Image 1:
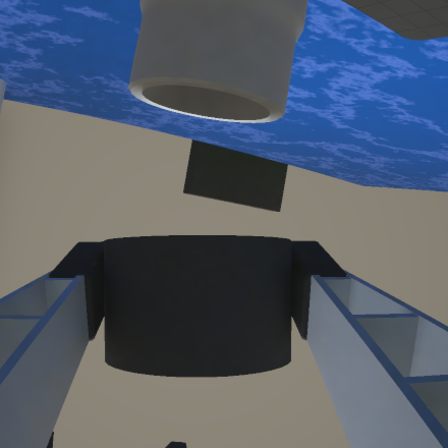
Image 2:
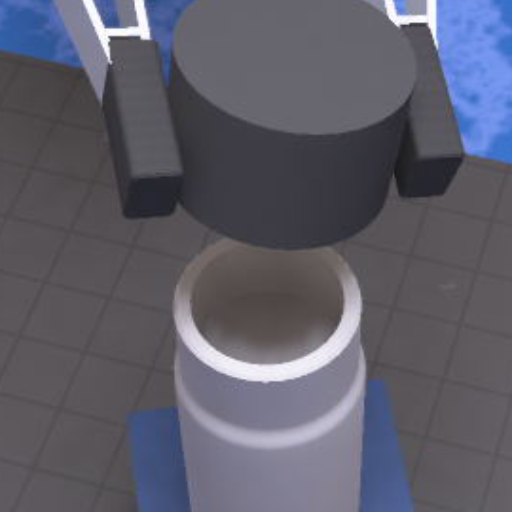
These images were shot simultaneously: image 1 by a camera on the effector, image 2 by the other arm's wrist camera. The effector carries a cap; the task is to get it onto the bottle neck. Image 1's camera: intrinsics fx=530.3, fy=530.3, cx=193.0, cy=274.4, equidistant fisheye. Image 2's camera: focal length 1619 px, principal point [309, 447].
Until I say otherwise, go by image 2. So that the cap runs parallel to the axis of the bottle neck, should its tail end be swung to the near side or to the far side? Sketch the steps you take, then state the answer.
If it were straight, the cap would be seen about 41° from end-on
It's seen about 49° from end-on
Its tail end leans 49 - 41 = 8° to the far side, so its leading end points to the near side
So: Near side

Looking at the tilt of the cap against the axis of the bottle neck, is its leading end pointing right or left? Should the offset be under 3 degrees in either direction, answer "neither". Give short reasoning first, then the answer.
Leading end at [275, 169]
20 mm back along its center line: [290, 85]
If it were straight, that would be at [273, 94]
The difference has a component of 16.9 px right
At about 5.62 px/mm, that's 16.9 / 5.62 = 3.0 mm
Its tail end leans asin(3.0 / 20) = 9° that way, so its leading end points left
So: Left

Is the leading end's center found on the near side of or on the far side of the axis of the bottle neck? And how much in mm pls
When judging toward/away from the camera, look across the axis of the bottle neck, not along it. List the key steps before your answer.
Image 2: leading end at [275, 169], bottle neck at [267, 301]
Image 1: leading end at [197, 240], bottle neck at [205, 104]
Let g be the gap along the axis, d the offset away from image 2's camera, and s the offset to the right in image 2
s ≈ 2.4 mm
In image 2 it looks 24.5 mm out along the axis: 0.6 g + 0.8 d = 24.5
In image 1 it looks 31.0 mm out along the axis: 0.98 g - 0.21 d + 0.04 s = 31.0
Solving: g = 32.8 mm, d = 6.0 mm
So: 6.0 mm to the far side
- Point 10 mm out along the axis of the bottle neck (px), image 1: [198, 143]
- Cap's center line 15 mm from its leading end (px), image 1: [197, 305]
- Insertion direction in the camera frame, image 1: [0.17, -0.98, -0.10]
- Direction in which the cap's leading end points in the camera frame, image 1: [0.00, -1.00, -0.02]
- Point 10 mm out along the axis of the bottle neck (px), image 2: [266, 270]
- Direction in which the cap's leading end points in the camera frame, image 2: [-0.15, 0.62, 0.77]
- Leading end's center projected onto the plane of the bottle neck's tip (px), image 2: [278, 277]
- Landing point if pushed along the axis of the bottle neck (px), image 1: [221, 101]

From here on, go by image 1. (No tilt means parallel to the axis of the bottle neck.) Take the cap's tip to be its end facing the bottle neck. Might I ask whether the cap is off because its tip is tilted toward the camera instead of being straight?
No

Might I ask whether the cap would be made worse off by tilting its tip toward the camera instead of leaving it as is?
No

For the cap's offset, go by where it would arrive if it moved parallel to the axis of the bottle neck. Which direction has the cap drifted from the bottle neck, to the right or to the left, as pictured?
It has drifted to the right.

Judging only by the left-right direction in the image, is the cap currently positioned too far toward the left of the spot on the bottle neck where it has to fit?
No
